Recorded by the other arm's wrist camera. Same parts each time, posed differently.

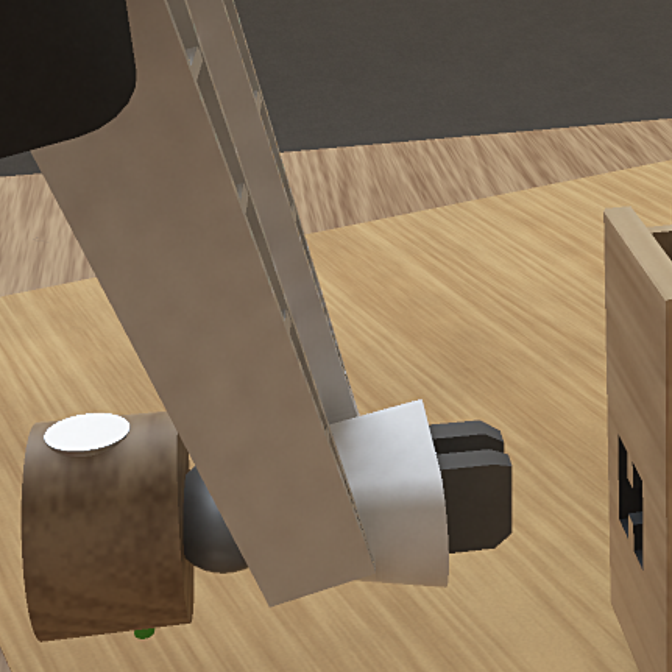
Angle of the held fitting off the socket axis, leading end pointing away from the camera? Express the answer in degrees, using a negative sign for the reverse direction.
0.7
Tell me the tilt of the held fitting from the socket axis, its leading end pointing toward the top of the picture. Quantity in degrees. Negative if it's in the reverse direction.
-1.9
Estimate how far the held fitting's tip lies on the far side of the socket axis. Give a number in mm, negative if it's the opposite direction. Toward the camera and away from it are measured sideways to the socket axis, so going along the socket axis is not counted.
0.0

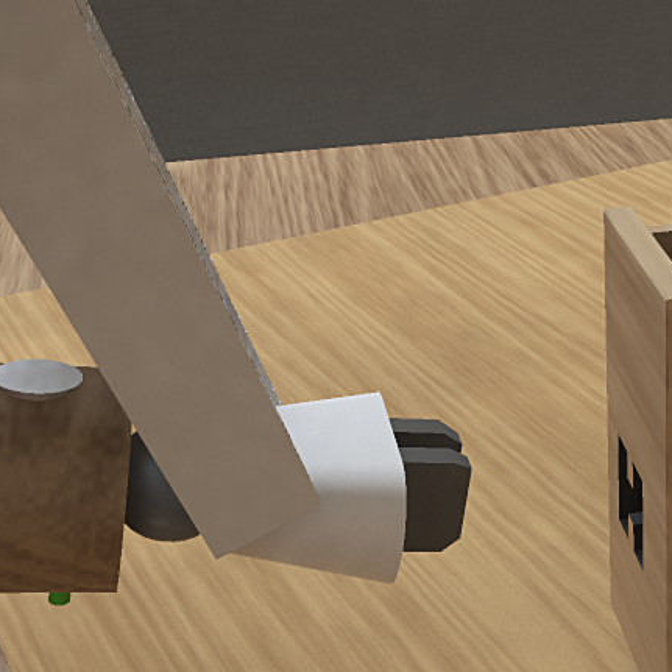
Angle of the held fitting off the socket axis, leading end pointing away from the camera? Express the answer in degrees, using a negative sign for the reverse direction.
7.7
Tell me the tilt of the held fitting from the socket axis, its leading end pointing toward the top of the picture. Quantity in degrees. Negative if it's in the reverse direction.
-8.8
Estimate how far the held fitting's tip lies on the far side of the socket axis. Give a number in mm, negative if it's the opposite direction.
-5.6

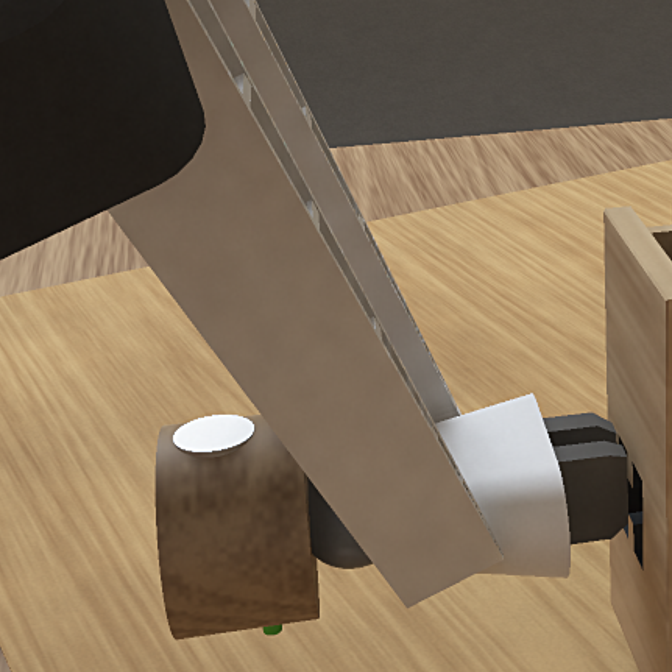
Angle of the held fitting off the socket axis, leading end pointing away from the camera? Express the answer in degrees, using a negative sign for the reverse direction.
-1.7
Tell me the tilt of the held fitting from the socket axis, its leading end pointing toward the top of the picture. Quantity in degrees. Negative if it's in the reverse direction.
-0.6
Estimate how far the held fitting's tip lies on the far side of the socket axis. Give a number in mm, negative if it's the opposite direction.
-3.2

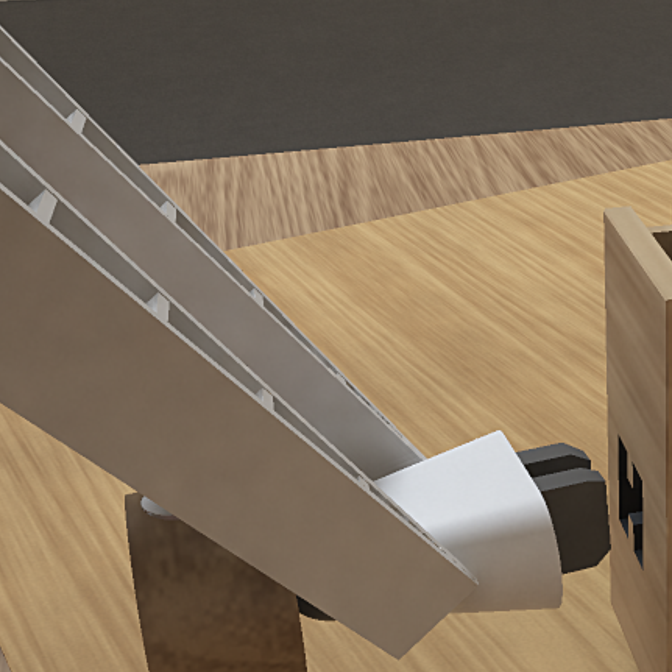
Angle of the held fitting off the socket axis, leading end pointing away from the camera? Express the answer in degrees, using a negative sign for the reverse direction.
3.0
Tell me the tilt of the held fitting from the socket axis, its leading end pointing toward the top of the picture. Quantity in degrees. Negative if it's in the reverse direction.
4.4
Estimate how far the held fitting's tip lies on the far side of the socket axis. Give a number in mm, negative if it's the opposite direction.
-3.5
